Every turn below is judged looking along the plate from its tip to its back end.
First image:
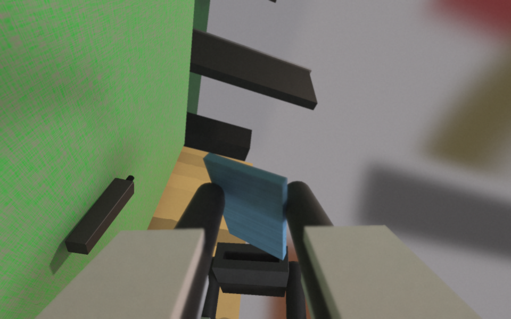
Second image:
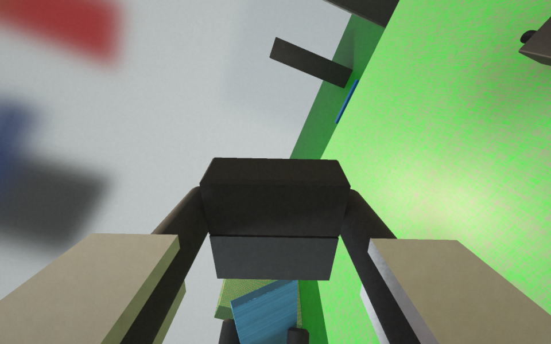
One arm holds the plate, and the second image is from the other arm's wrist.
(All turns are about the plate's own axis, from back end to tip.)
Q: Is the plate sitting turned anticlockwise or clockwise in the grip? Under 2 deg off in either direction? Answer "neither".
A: Anticlockwise
